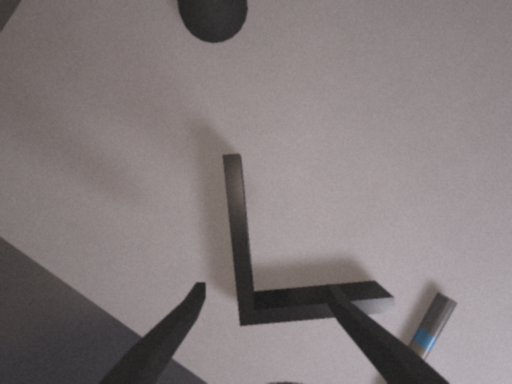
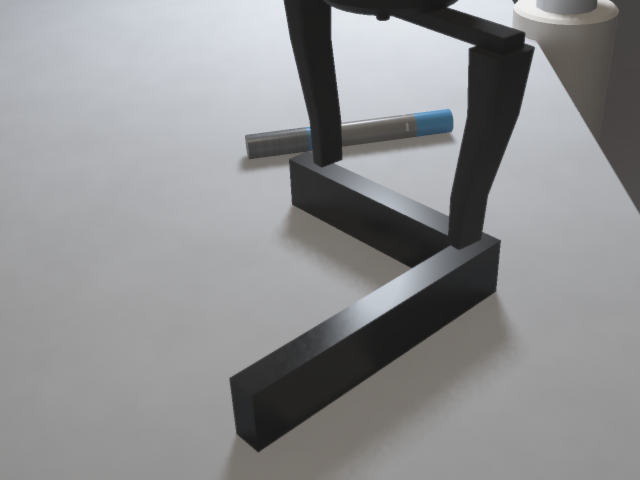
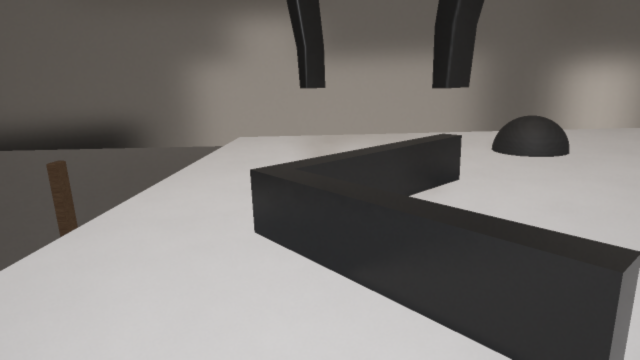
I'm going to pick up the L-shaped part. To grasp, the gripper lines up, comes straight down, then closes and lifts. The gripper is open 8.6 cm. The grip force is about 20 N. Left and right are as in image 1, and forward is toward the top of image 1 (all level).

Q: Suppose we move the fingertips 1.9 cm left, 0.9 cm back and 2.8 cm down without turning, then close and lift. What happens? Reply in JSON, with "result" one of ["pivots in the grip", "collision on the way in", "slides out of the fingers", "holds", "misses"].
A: {"result": "misses"}

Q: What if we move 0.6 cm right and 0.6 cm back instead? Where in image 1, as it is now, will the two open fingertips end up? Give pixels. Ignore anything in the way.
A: [214, 299] and [333, 301]

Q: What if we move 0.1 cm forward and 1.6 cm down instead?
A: [210, 278] and [318, 280]

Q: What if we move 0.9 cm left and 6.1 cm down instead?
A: [210, 257] and [296, 258]
